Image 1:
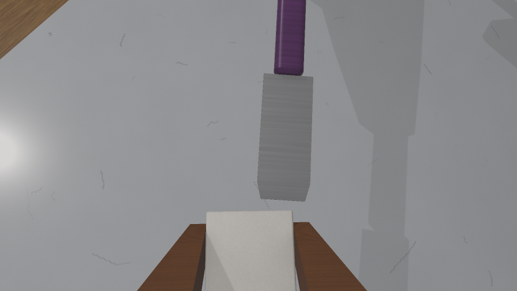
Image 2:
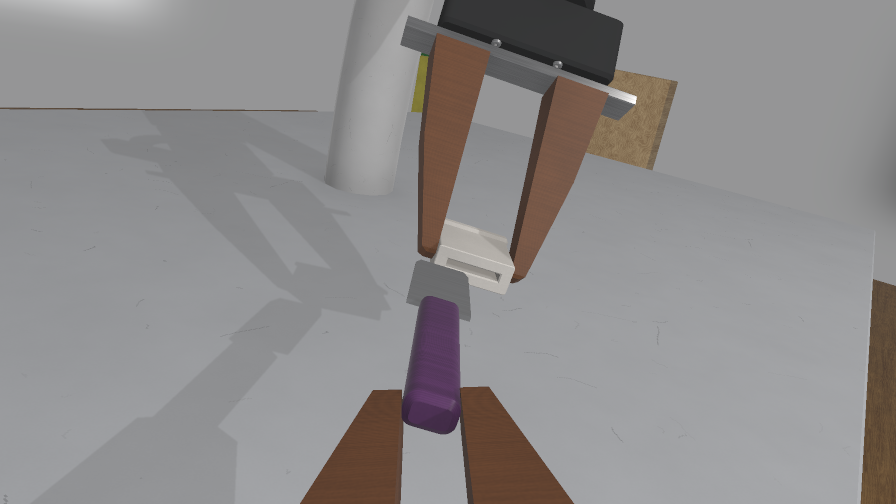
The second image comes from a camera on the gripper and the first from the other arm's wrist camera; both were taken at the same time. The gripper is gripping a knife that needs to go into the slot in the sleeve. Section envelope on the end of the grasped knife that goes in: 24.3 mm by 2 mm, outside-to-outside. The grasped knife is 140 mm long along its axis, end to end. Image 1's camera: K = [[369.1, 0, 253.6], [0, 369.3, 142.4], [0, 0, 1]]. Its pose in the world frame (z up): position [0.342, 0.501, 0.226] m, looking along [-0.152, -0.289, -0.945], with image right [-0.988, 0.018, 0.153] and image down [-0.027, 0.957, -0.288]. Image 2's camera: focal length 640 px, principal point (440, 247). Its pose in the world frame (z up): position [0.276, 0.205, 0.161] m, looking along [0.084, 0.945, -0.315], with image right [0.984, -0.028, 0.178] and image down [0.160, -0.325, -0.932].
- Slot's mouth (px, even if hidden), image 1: (249, 212)
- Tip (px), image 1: (282, 200)
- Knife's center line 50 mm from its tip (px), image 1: (287, 95)
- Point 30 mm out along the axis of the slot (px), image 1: (248, 148)
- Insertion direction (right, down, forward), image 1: [0.02, 0.96, -0.29]
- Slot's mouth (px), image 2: (472, 270)
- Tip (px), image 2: (441, 266)
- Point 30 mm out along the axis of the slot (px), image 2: (478, 296)
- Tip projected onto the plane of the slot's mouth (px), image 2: (441, 262)
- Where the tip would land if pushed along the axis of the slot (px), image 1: (283, 212)
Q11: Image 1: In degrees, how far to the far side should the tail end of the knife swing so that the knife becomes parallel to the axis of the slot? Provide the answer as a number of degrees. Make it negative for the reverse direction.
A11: 4
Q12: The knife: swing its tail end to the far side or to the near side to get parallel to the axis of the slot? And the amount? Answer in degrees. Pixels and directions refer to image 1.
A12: Far side, 4°
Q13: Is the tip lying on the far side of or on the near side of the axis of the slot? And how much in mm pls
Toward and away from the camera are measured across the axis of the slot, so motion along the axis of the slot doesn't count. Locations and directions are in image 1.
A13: Far side, 1.5 mm
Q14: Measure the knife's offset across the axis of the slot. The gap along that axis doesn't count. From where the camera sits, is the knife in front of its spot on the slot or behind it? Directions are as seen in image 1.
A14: behind
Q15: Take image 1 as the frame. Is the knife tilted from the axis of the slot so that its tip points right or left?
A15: Left
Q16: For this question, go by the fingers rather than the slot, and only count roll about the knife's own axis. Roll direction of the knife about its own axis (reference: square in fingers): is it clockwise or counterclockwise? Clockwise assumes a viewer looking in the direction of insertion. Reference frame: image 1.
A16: Clockwise
